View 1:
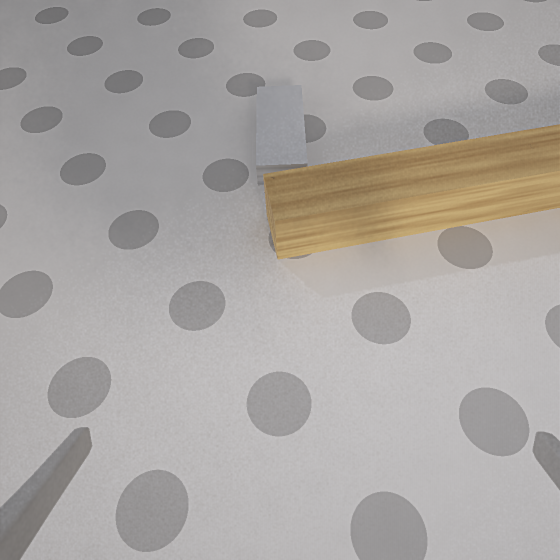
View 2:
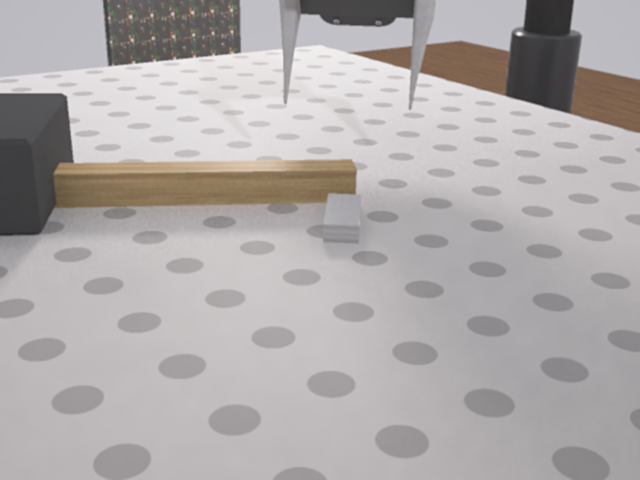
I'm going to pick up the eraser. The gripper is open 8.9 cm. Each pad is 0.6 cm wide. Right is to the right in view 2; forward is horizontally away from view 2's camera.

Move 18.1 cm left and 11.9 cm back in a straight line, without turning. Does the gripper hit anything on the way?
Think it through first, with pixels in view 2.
Path of the gripper's tip: (347, 105) to (47, 147)
Height above the table: 4.0 cm to 4.0 cm
After 16.6 cm, a finger hits the mallet at (57, 128).
Answer: Yes.
